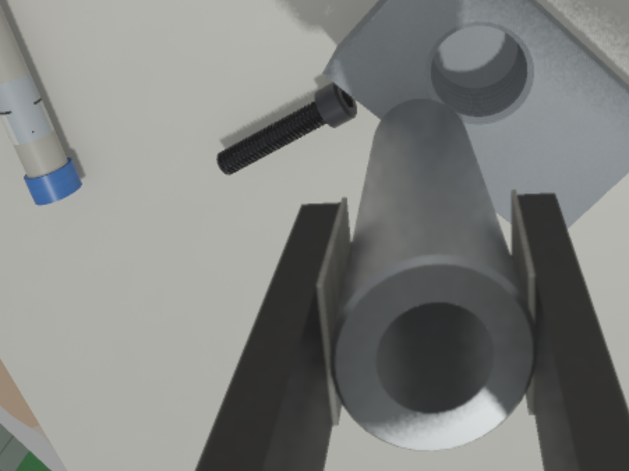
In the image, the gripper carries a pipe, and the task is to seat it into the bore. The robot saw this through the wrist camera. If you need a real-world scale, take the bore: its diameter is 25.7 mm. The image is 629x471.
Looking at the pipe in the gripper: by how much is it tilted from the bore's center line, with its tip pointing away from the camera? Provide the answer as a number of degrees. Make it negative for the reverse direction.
10
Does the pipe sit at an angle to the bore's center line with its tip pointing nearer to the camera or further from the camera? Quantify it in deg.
further, 10°
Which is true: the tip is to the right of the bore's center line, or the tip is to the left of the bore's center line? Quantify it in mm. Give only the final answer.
left, 16.1 mm
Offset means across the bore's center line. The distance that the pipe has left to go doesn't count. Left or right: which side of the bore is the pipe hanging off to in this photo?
left
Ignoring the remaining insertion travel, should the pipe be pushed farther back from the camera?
No.
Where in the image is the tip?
(421, 145)
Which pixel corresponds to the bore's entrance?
(479, 74)
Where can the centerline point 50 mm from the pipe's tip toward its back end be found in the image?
(426, 230)
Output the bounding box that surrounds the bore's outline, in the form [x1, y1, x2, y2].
[430, 27, 528, 119]
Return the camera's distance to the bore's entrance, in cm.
15.4 cm
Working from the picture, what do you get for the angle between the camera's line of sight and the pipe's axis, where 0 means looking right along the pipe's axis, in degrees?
17°
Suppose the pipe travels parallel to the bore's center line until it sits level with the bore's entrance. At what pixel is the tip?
(421, 138)
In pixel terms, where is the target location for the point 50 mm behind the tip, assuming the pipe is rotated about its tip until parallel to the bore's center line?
(411, 276)
